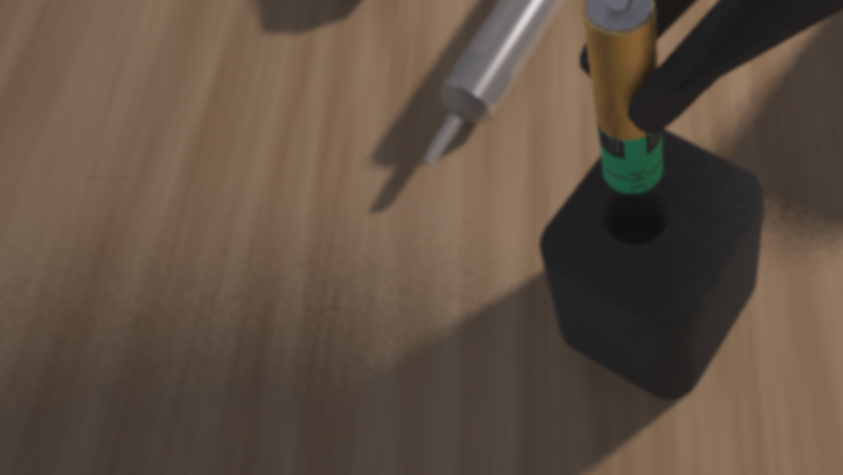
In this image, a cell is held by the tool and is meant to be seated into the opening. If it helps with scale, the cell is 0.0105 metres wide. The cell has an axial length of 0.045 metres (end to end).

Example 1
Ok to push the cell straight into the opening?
Yes. It's lined up and straight, so guide it straight in.
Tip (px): [632, 168]
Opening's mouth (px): [636, 215]
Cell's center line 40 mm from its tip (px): [620, 22]
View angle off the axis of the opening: 30°

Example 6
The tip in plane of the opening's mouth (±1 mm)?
No
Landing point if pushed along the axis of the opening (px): [636, 215]
